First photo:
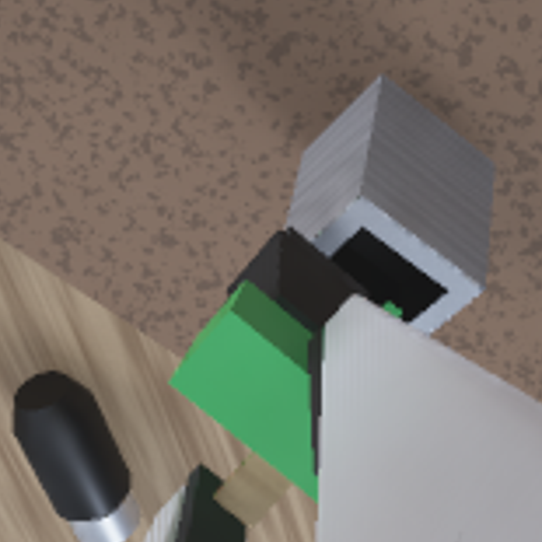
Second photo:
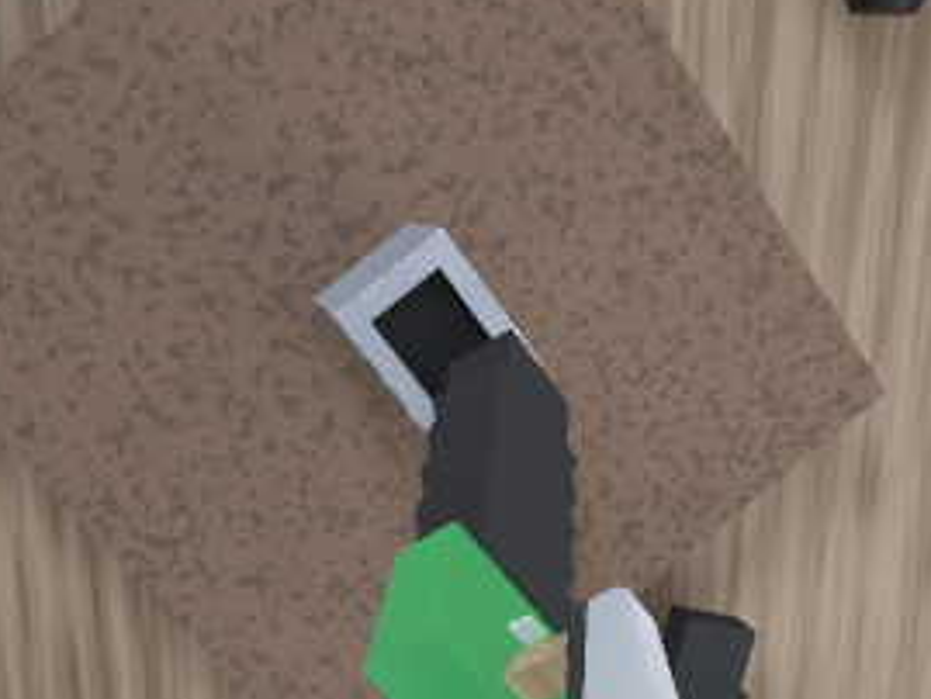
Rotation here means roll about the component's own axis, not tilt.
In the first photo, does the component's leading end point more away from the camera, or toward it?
away
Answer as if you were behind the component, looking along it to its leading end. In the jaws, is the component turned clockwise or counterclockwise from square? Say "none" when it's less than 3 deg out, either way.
none
